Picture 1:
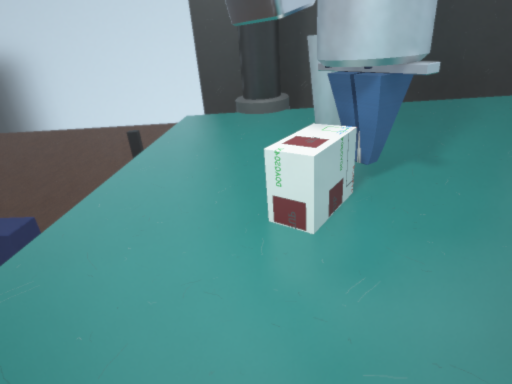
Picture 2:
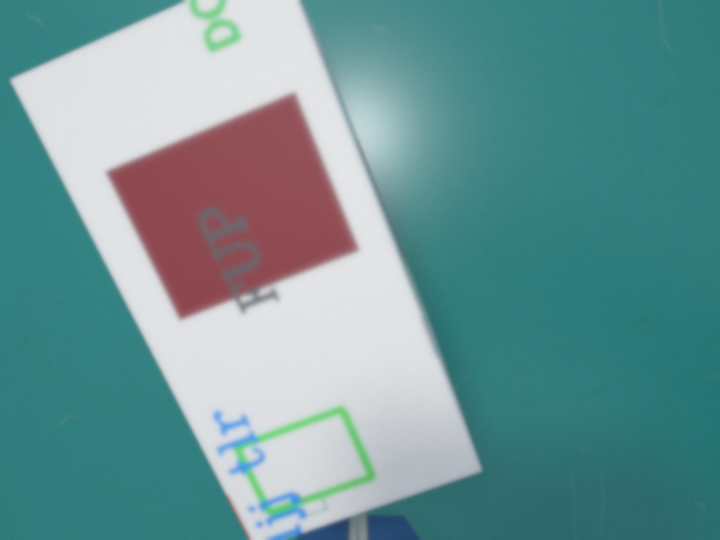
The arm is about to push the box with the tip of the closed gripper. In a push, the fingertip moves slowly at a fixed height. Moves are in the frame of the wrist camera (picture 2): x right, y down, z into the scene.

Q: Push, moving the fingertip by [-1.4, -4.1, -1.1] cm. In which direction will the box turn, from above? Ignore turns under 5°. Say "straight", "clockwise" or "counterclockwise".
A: clockwise

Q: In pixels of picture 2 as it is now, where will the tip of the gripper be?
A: [277, 330]

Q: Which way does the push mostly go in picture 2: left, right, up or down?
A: up

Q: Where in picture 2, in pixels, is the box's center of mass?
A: [290, 248]
